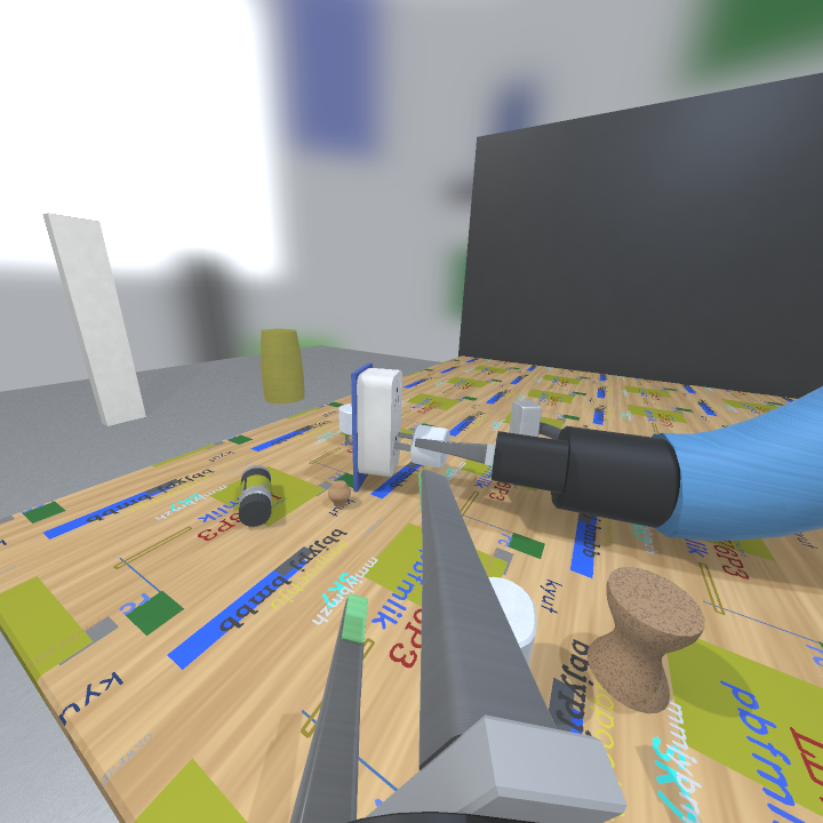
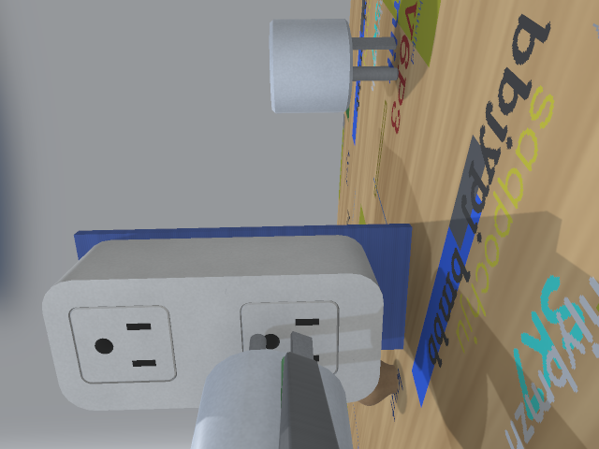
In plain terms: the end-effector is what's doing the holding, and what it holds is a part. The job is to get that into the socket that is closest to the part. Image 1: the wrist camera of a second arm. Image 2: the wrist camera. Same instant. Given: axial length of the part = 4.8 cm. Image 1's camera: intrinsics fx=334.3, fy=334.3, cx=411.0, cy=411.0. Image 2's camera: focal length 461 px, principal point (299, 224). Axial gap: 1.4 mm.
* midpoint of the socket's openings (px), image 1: (395, 444)
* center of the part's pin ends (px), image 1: (397, 440)
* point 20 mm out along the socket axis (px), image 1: (416, 446)
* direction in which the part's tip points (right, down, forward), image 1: [-0.95, -0.13, 0.29]
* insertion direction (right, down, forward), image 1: [-0.98, -0.10, 0.16]
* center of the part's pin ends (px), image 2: (276, 345)
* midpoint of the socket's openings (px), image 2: (290, 341)
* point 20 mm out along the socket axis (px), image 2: (291, 385)
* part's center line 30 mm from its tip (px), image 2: (273, 432)
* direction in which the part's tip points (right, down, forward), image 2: [-0.02, -0.46, 0.89]
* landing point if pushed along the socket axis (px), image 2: (276, 342)
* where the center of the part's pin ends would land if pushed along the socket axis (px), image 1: (395, 440)
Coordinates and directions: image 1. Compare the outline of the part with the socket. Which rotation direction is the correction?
Counterclockwise
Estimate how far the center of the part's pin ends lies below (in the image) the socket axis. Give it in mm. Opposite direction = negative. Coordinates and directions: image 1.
-3.6
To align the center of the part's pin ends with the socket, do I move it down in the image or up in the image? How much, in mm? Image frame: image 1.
down, 3.6 mm
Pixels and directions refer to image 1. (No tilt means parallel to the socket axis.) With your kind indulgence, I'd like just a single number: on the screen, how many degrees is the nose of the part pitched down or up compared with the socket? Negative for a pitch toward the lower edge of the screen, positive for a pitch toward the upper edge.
+3°
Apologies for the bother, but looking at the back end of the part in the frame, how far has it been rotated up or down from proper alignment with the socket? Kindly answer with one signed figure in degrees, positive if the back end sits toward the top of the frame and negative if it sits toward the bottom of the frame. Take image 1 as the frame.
-3°
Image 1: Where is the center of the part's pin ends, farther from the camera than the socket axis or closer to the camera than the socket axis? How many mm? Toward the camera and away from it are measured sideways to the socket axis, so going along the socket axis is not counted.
closer, 2.0 mm
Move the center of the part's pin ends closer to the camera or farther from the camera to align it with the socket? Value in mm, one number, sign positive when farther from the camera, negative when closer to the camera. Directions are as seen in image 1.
2.0
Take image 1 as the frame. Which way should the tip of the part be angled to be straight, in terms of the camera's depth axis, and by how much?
Toward the camera, 7°
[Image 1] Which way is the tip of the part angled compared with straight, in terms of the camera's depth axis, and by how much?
Away from the camera, 7°
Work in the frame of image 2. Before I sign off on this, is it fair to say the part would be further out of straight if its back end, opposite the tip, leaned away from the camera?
Yes
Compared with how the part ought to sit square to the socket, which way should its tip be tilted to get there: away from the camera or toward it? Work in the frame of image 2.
Away from the camera
